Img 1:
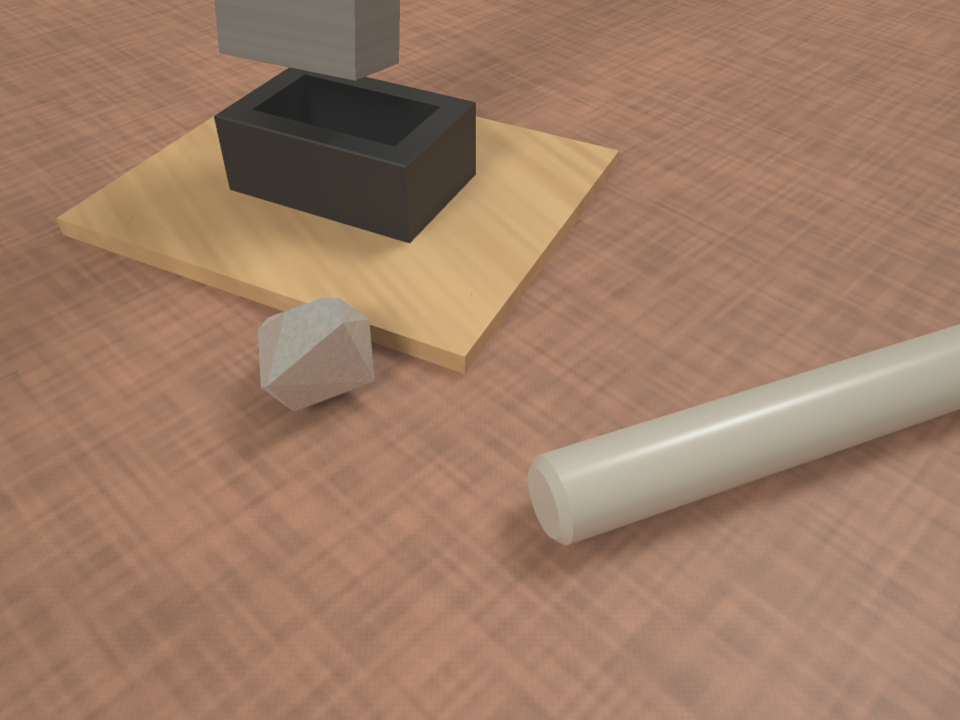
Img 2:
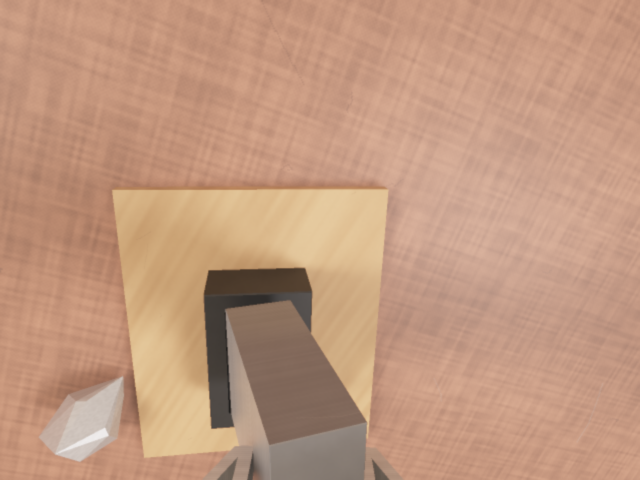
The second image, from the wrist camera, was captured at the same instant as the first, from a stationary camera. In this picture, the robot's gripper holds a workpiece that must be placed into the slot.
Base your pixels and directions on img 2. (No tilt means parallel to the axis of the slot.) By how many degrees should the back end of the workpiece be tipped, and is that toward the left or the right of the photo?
10°, toward the left.

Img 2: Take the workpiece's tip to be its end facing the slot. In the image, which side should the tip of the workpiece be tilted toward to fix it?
Right

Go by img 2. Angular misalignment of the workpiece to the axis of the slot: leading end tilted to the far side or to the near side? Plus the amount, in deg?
1 degree to the far side

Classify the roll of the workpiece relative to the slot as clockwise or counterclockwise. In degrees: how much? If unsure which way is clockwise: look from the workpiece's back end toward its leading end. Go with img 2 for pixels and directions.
1 degree counterclockwise

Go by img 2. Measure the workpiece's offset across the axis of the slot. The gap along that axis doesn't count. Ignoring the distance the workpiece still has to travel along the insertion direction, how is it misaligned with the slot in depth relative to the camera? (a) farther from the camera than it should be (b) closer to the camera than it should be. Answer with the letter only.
b
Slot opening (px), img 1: (346, 108)
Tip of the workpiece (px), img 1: (309, 58)
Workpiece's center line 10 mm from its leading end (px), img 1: (308, 14)
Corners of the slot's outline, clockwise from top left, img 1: (252, 109), (304, 74), (440, 106), (394, 146)
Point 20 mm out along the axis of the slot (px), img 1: (338, 26)
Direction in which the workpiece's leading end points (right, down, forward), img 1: [-0.07, 0.84, 0.54]
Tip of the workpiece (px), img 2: (260, 358)
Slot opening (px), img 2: (259, 363)
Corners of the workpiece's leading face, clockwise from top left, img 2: (225, 308), (290, 300), (290, 402), (231, 414)
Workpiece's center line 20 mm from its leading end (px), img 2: (275, 396)
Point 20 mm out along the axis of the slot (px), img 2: (261, 401)
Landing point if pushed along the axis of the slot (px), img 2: (259, 340)
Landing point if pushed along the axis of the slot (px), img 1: (315, 100)

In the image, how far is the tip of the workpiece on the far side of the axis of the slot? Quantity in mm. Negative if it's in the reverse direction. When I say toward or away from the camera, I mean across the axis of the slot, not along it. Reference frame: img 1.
5.4

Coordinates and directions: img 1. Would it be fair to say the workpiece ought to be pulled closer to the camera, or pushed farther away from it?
pulled

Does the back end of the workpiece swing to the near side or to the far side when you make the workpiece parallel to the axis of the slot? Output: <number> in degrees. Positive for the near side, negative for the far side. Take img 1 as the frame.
9

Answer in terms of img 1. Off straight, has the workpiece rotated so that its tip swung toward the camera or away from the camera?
Toward the camera

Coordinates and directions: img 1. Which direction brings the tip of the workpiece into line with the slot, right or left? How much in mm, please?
7.4 mm right

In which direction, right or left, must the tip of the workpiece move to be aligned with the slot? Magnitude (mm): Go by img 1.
7.4 mm right
